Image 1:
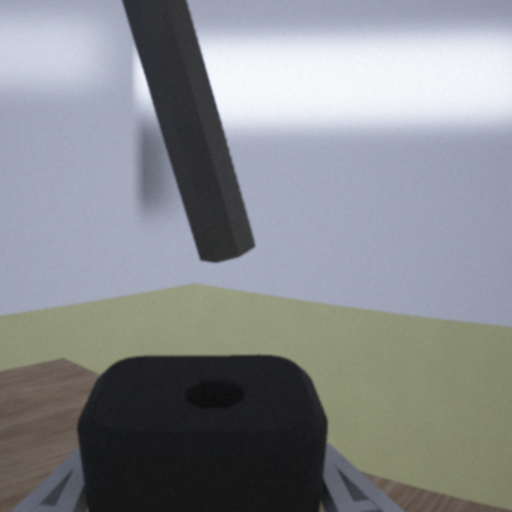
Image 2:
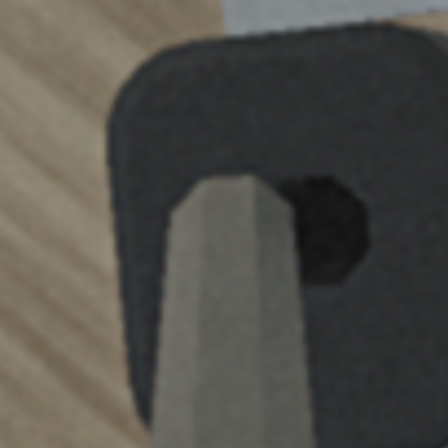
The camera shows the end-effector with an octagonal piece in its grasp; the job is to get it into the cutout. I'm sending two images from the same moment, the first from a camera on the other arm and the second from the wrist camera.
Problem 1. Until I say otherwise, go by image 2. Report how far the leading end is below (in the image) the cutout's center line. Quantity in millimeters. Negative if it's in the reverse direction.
-2
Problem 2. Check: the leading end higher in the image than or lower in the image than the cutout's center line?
higher
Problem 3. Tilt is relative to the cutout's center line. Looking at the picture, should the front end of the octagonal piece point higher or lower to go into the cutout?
lower
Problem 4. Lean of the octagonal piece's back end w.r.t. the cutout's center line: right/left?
right
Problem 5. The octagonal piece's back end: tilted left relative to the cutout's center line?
no
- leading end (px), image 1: [227, 249]
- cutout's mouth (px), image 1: [214, 392]
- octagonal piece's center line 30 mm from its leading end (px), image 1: [168, 44]
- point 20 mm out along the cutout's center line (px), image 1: [212, 264]
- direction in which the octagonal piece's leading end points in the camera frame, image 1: [0.28, 0.93, 0.24]
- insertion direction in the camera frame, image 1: [0.02, 0.99, 0.12]
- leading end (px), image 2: [232, 233]
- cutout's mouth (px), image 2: [312, 232]
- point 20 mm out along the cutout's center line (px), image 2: [276, 258]
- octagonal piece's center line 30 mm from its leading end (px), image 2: [233, 415]
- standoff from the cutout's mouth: 22 mm
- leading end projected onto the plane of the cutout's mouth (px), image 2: [277, 208]
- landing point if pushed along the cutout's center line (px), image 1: [228, 384]
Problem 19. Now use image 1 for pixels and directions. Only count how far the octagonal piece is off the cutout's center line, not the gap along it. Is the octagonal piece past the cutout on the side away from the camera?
Yes
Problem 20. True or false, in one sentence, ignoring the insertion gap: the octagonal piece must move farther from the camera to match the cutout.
False, it must not move farther from the camera.
